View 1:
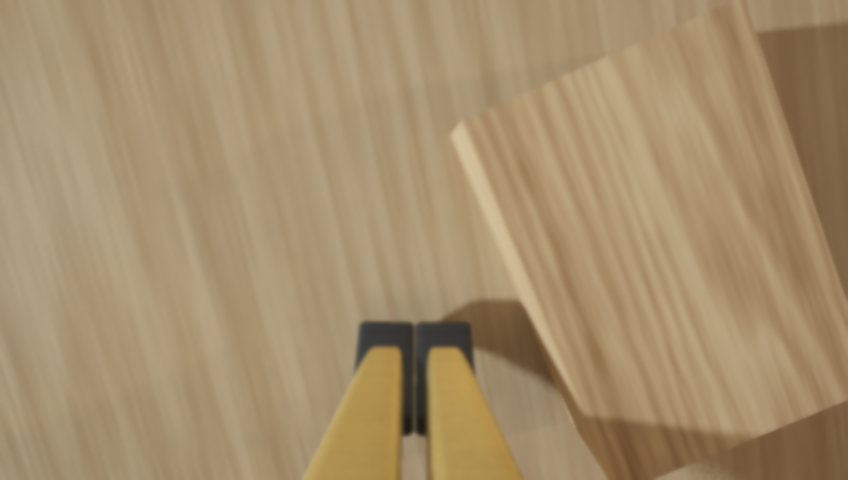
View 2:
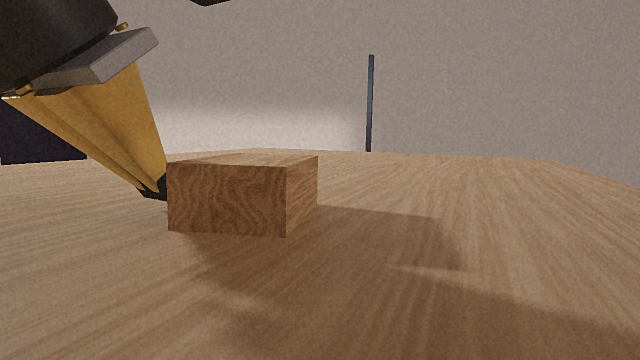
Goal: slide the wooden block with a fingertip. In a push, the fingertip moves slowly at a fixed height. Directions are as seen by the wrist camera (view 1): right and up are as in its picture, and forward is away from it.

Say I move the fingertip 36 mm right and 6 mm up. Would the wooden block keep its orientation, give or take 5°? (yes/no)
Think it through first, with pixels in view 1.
The push goes from (415, 333) to (600, 303).
In view 1, it goes mostly right.
The center of mass is at (641, 248). Projected to the push's height, it's at (629, 244).
The push's line passes below the center of mass.
Pushing right, below the center of mass, turns it counterclockwise.
Answer: no
